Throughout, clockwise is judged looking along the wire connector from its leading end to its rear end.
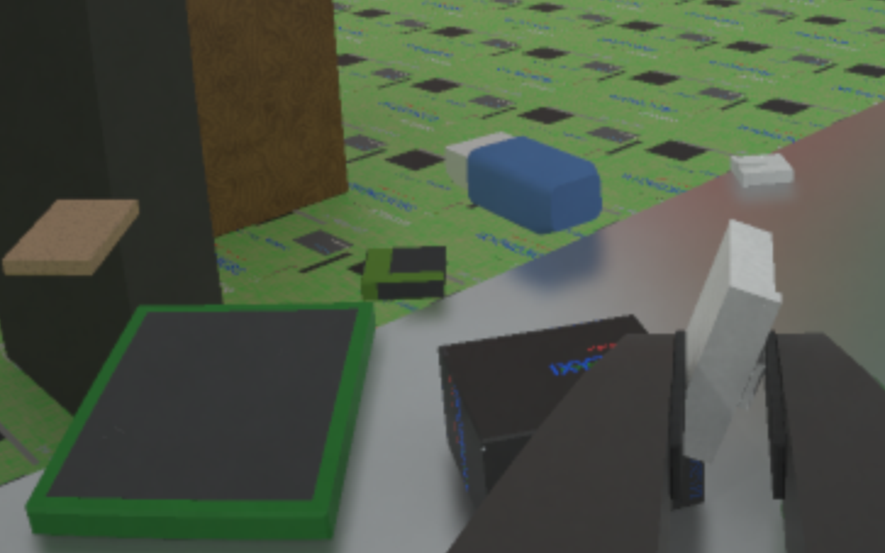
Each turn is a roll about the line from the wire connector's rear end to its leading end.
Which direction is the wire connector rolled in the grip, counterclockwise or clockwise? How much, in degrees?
counterclockwise, 20°

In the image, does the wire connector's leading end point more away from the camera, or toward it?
away
